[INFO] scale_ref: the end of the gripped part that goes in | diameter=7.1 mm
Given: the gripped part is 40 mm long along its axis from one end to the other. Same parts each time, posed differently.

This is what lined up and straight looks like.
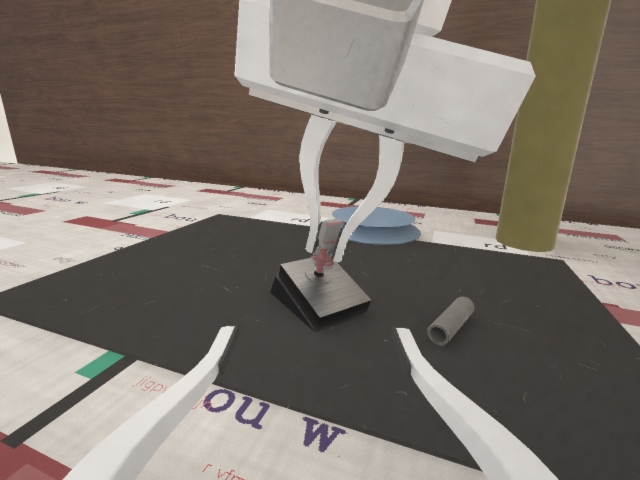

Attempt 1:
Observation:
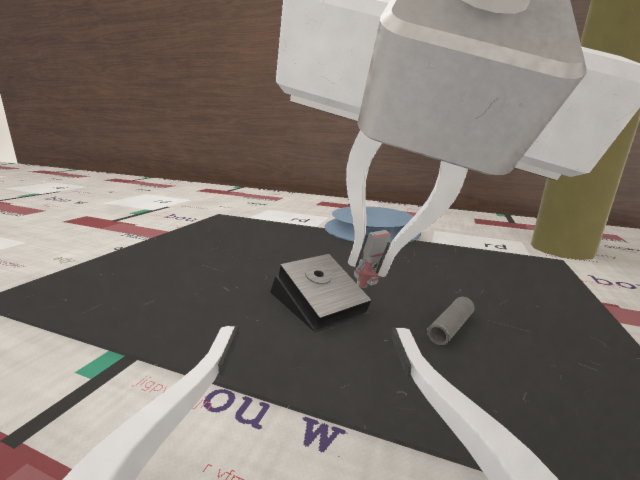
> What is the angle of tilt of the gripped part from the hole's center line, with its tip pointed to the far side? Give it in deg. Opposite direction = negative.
-0.4
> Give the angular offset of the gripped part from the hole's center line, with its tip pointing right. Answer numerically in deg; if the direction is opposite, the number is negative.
0.5
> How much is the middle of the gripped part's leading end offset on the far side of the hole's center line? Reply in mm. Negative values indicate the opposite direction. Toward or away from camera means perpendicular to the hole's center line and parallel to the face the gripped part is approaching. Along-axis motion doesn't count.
-11.2
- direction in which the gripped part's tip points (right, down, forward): [-0.20, 0.82, 0.54]

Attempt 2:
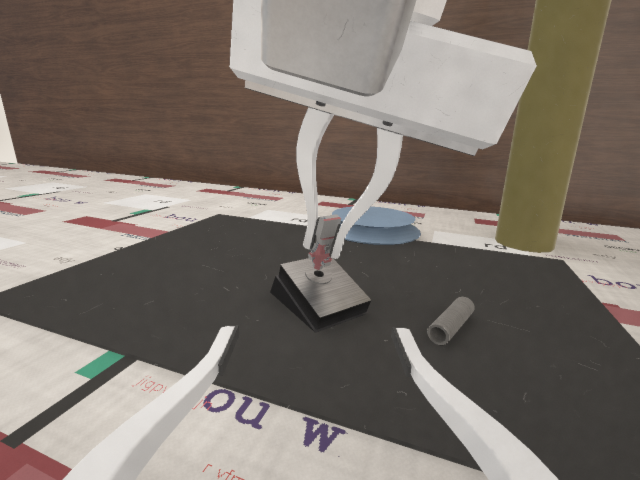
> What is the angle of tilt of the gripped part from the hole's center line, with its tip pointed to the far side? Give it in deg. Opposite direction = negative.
0.0
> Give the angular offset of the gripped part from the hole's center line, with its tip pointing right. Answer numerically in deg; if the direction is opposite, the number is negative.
0.0
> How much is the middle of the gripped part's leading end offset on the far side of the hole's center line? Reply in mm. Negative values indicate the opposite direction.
-1.5
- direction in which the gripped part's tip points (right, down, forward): [-0.21, 0.81, 0.55]

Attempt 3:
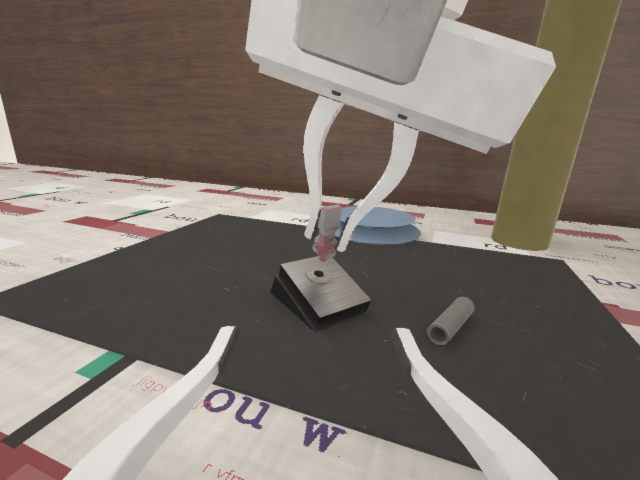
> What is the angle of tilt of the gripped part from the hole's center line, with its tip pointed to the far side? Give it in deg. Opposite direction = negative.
-0.7
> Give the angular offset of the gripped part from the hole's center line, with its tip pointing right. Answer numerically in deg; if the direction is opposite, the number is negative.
4.4
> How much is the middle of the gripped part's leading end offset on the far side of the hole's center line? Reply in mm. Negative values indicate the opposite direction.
1.6
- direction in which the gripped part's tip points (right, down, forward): [-0.14, 0.84, 0.53]

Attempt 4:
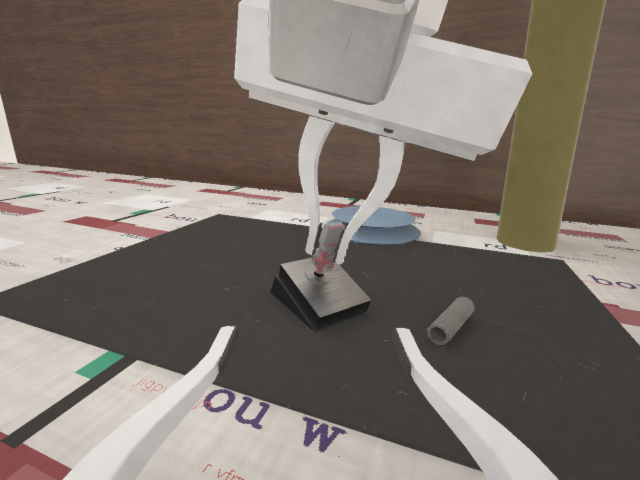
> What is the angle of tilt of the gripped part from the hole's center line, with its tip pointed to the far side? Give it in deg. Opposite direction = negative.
3.3
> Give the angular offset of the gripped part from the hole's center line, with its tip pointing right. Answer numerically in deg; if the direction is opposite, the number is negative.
-2.1
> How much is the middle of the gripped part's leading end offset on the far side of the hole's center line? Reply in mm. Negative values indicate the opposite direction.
0.0
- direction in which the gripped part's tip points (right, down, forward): [-0.23, 0.77, 0.59]

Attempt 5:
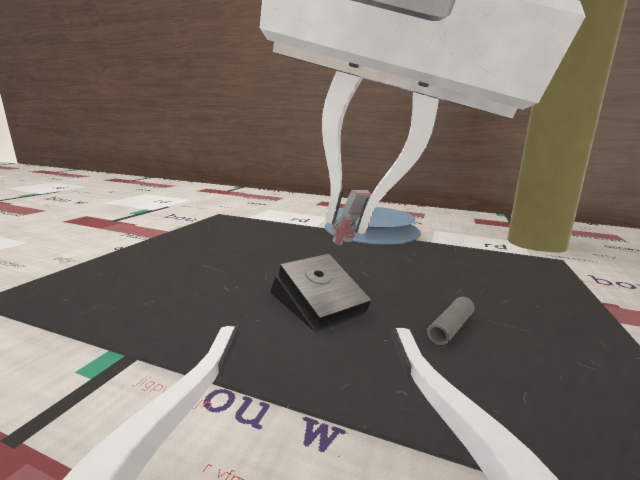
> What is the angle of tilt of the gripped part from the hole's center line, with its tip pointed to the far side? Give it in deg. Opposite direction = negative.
0.7
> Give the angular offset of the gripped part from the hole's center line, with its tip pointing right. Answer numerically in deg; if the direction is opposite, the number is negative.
-8.5
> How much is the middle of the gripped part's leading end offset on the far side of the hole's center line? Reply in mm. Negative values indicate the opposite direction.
6.3
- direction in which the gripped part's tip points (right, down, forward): [-0.35, 0.76, 0.56]

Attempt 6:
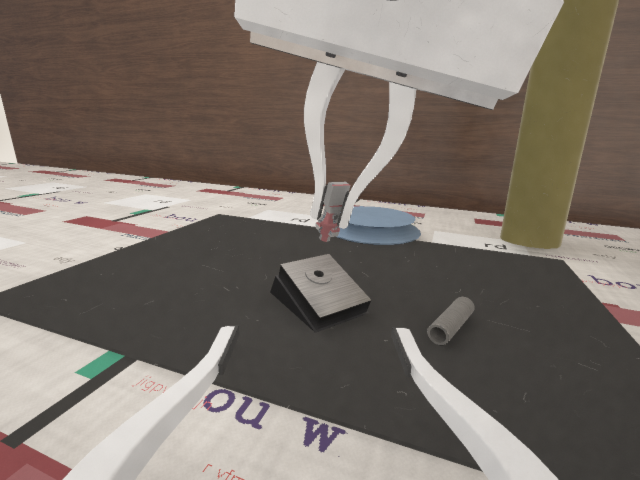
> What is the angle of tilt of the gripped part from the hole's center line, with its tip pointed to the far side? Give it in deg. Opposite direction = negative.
-2.4
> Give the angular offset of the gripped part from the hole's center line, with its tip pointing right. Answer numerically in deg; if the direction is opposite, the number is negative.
-0.3
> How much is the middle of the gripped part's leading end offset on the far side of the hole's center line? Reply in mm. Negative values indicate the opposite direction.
2.3
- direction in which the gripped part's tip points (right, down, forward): [-0.22, 0.83, 0.51]
